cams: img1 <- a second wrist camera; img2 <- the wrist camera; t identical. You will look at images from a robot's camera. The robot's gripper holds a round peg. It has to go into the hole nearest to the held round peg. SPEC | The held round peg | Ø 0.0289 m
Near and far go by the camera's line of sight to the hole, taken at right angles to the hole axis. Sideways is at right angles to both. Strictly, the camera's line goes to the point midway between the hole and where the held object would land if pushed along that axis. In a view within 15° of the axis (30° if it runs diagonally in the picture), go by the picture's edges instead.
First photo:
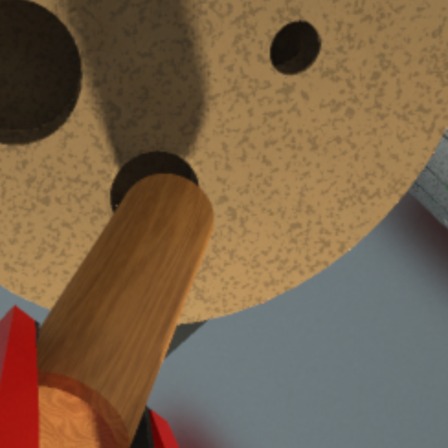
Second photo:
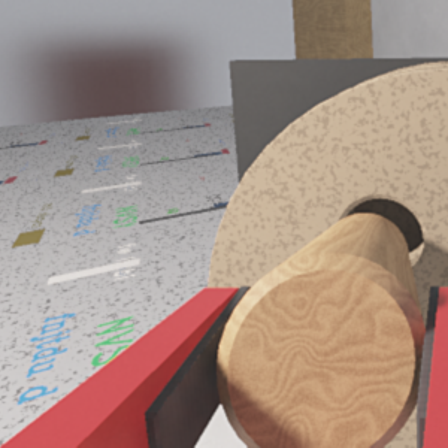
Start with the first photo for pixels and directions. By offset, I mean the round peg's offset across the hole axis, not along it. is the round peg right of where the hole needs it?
yes
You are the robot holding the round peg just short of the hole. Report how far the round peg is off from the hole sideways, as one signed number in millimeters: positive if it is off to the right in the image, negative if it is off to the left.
+2.2 mm
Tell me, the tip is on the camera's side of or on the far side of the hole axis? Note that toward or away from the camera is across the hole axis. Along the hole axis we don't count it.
far side
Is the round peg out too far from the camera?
Yes
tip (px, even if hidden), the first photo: (168, 215)
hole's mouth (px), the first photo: (154, 196)
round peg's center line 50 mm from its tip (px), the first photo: (123, 303)
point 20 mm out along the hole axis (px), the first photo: (162, 220)
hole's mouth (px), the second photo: (381, 239)
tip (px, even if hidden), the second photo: (363, 259)
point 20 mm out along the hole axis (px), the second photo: (366, 267)
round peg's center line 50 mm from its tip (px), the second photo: (351, 291)
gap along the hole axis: 12.7 mm
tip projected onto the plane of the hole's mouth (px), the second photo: (373, 242)
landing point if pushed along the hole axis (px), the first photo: (163, 200)
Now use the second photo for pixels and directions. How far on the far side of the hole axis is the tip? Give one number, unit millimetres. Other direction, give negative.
2.2
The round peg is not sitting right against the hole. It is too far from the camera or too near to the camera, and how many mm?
Too far from the camera, by 2.2 mm.
